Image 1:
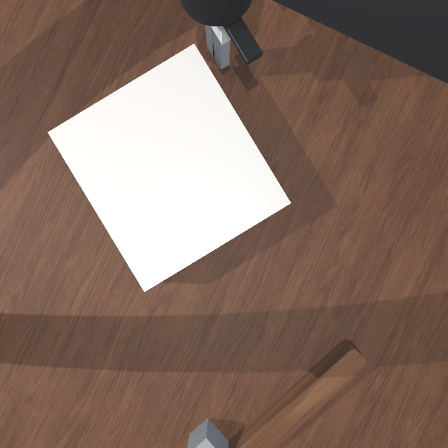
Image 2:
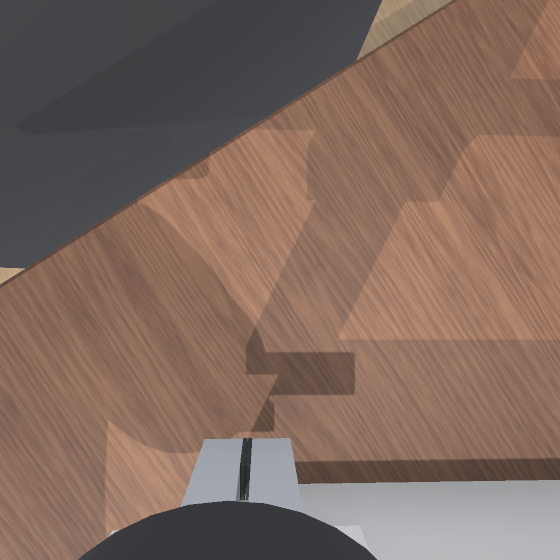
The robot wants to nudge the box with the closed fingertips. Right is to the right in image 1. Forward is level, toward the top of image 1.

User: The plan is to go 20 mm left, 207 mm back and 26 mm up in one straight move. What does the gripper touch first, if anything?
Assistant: The box
